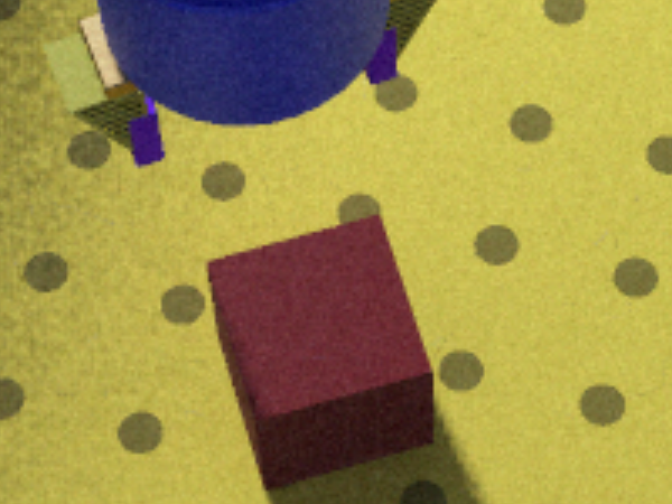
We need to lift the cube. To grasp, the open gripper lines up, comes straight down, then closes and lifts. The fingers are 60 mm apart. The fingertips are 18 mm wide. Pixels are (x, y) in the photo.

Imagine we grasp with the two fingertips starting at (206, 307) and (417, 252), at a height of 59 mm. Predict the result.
The fingers miss it, and close on air.
